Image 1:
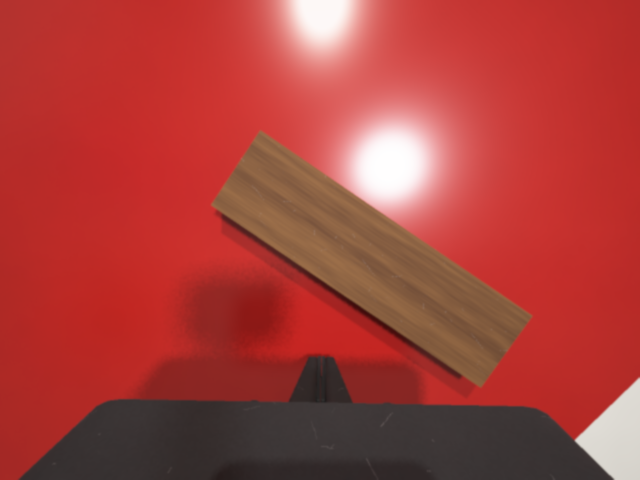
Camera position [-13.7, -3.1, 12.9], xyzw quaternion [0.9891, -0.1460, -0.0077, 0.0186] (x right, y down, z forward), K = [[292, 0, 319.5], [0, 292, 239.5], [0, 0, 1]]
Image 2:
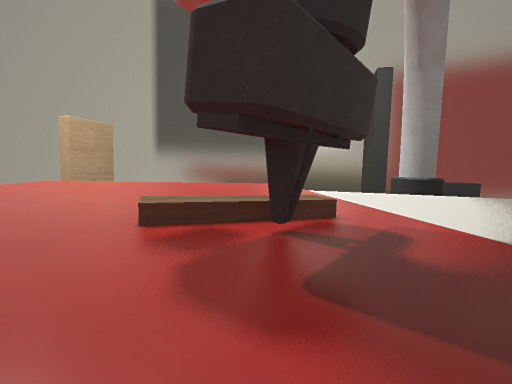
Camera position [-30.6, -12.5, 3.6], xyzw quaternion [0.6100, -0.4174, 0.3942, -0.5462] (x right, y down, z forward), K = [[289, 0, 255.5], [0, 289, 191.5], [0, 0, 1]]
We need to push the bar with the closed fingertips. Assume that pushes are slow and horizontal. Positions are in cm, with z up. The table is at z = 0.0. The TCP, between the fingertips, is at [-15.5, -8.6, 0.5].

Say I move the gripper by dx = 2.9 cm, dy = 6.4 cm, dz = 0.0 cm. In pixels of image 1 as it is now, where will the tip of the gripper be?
[343, 201]

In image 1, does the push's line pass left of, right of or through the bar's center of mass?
Left of it

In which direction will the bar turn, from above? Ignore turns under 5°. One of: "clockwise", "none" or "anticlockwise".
clockwise
